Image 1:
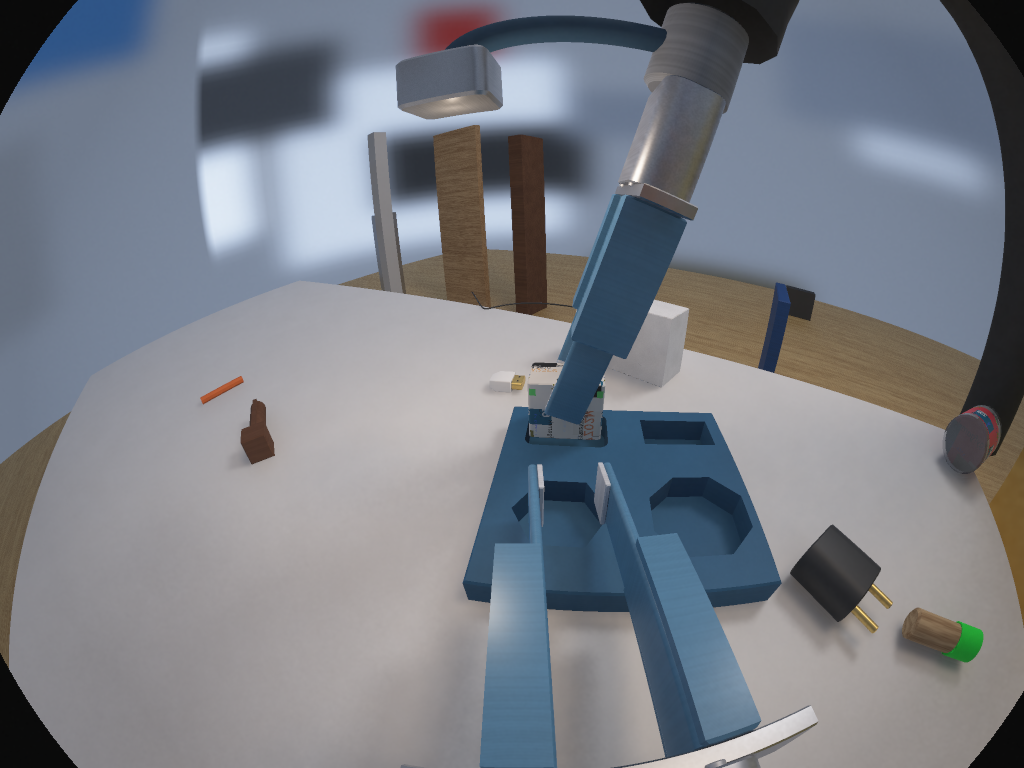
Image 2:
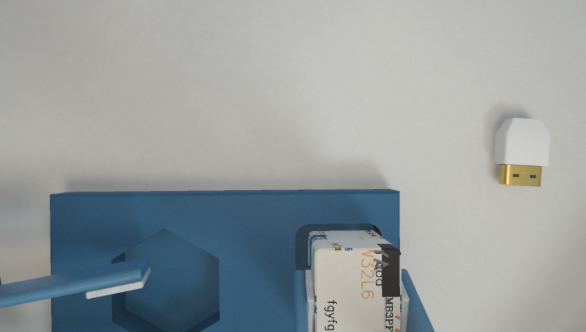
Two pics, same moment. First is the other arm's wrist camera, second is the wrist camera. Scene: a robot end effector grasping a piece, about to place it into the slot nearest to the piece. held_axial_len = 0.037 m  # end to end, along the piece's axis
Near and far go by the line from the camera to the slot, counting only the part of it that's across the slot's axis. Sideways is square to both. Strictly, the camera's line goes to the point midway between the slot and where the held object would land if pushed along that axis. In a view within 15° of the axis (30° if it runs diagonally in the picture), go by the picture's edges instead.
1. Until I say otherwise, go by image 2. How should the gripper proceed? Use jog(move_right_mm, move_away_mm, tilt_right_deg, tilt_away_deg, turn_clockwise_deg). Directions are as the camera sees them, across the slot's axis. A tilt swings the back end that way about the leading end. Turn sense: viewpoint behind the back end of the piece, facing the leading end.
jog(-1.6, 0.5, 0, 0, 0)
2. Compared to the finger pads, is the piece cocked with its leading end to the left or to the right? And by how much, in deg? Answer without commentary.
left, 1°
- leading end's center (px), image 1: (565, 426)
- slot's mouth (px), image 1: (567, 428)
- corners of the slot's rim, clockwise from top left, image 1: (530, 412), (605, 415), (608, 447), (523, 443)
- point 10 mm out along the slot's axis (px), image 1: (567, 415)
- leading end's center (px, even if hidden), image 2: (342, 285)
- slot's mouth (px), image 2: (339, 287)
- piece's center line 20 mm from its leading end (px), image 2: (350, 301)
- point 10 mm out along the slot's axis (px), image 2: (342, 295)
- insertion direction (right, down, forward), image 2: [-0.02, -0.01, 1.00]
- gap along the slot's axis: 1.2 mm
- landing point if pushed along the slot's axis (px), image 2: (342, 284)
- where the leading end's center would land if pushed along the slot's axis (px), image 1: (565, 427)
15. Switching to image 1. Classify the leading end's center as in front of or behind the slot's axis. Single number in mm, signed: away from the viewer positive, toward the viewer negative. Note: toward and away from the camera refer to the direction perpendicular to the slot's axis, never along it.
1.3
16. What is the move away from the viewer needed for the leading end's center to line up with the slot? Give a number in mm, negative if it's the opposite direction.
-1.3
